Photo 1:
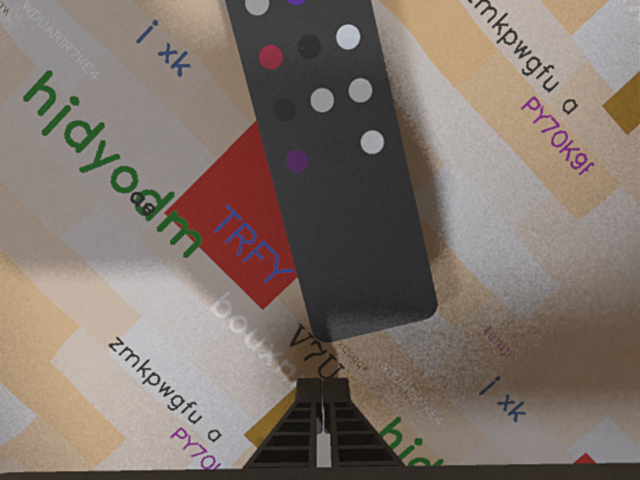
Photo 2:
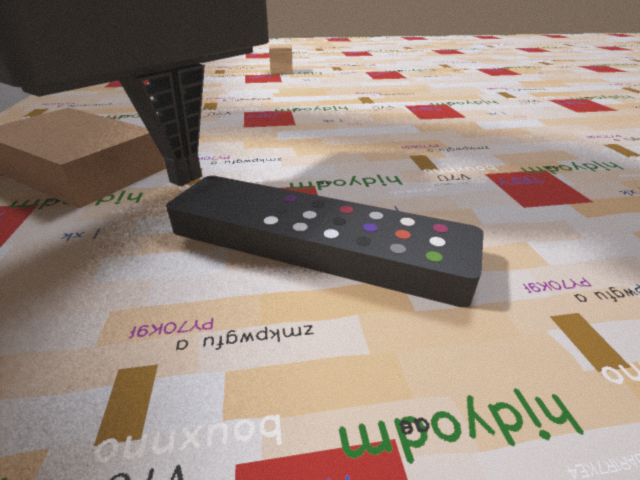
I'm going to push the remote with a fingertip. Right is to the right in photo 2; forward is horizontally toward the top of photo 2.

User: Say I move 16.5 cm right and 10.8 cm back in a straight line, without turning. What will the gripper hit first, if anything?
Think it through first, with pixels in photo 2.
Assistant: Path of the gripper's tip: (186, 179) to (509, 299)
Height above the table: 0.8 cm to 0.8 cm
After 1.6 cm, a finger hits the remote at (205, 177).
Answer: The remote
